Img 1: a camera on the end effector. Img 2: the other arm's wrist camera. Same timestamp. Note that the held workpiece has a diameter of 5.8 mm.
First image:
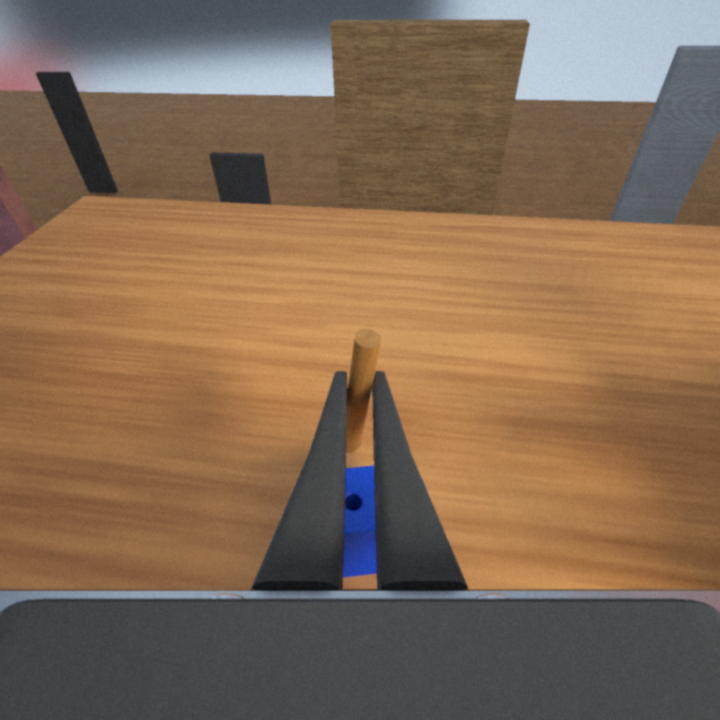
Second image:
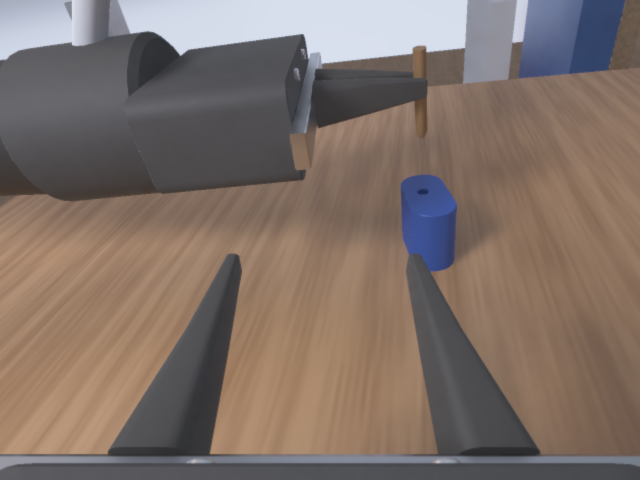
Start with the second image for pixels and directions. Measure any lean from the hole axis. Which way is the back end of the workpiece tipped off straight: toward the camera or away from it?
The back end is tipped toward the camera.
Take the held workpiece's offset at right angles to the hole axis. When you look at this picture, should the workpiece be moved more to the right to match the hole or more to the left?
right
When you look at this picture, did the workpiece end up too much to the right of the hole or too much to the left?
left
